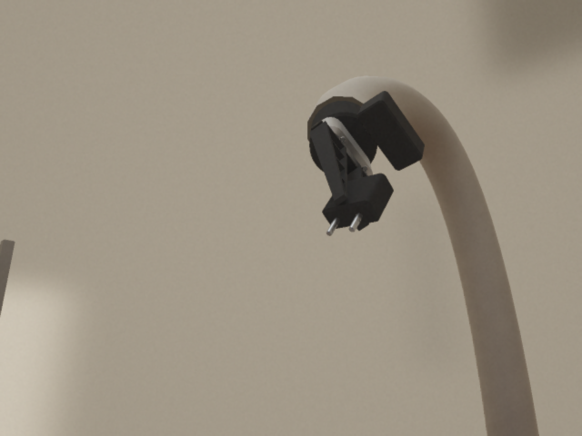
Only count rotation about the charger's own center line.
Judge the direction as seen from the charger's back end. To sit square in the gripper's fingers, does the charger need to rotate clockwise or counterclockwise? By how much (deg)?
Clockwise, 8°
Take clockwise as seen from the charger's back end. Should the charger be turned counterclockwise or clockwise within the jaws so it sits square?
Clockwise
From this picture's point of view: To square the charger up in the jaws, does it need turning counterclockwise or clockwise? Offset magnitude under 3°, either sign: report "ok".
Counterclockwise
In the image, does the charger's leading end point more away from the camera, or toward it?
Toward
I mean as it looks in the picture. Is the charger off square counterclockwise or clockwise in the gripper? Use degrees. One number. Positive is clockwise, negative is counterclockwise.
8
